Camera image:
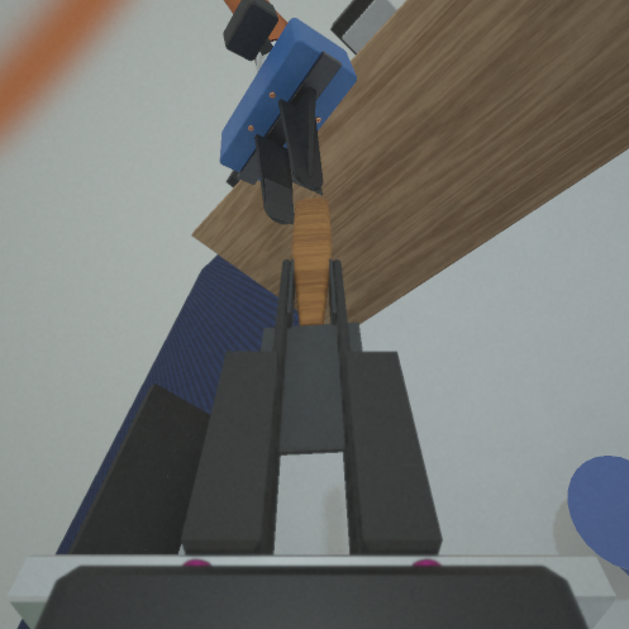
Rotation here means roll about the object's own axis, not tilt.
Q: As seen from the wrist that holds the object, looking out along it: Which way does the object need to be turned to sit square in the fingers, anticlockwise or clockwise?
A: clockwise
